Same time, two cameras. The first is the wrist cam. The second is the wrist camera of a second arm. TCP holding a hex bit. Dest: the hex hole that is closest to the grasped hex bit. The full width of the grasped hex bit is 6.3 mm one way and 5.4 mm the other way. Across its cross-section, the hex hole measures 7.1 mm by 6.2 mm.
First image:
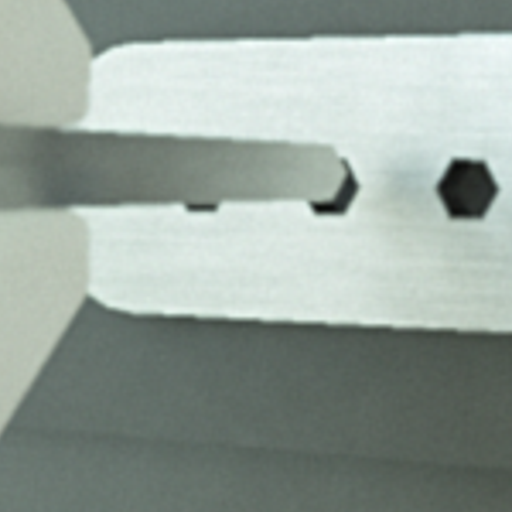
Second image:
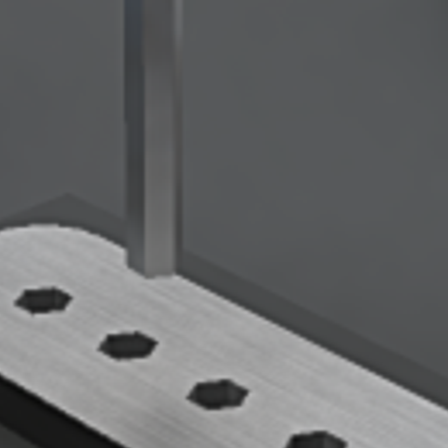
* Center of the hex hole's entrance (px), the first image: (329, 186)
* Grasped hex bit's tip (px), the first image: (318, 171)
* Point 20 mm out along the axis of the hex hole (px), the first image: (240, 182)
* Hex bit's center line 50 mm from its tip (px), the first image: (48, 168)
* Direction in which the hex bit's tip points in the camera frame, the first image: [0.34, -0.03, 0.94]
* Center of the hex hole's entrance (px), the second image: (127, 345)
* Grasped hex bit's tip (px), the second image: (155, 267)
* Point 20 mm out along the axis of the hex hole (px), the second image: (121, 184)
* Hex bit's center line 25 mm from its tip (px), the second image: (153, 61)
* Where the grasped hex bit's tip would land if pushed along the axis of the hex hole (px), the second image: (157, 353)
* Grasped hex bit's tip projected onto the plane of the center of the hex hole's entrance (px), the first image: (362, 174)
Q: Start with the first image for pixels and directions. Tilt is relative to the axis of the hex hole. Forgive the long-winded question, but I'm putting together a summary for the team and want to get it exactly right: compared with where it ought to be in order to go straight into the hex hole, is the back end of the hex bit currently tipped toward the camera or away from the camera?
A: Toward
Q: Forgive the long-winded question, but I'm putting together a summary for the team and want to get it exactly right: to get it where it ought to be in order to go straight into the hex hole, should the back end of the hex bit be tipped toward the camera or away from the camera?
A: Away
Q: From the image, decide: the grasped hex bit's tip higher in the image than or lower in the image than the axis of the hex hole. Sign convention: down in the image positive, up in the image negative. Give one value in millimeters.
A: -1.4
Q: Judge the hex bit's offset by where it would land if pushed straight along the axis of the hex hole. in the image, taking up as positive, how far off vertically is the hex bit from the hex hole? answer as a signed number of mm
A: +1.4 mm
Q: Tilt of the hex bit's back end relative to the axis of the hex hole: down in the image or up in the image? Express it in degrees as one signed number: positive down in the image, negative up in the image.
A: 1.1
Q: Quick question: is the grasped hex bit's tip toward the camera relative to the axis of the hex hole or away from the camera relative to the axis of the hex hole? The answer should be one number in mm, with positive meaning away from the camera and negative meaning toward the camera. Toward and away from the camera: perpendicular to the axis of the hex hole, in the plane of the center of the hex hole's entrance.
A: -3.6
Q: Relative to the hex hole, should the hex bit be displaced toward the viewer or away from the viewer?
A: Away from the viewer
